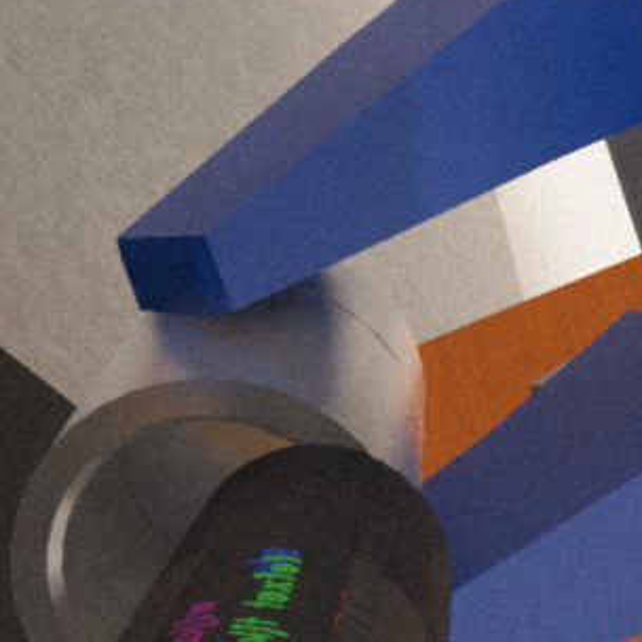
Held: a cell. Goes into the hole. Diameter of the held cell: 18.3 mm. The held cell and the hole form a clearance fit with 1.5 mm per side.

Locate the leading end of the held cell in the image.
(318, 576)
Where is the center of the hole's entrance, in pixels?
(212, 572)
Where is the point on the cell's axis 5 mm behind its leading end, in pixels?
(308, 606)
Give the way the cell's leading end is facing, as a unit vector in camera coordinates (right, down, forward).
[0.05, -0.02, 1.00]
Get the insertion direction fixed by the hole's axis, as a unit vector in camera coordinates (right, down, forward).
[0.02, -0.16, 0.99]
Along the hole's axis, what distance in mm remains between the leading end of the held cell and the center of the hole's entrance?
1.3 mm
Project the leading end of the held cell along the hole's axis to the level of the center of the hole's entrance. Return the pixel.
(320, 566)
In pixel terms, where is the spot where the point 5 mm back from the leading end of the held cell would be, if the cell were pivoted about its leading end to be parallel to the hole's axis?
(311, 616)
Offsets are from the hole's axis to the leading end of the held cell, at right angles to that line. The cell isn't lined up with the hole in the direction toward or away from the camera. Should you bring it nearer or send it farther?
Farther
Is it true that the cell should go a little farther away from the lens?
Yes
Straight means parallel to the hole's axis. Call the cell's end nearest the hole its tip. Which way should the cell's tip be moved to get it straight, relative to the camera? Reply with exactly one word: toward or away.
toward
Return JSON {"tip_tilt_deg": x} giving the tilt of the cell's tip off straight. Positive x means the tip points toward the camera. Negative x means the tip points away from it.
{"tip_tilt_deg": -7}
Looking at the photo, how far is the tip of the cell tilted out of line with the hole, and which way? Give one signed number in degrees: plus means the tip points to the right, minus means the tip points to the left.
4°
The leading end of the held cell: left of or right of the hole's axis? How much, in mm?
right, 7.1 mm
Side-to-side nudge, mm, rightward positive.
-7.1 mm
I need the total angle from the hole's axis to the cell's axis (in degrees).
8 degrees
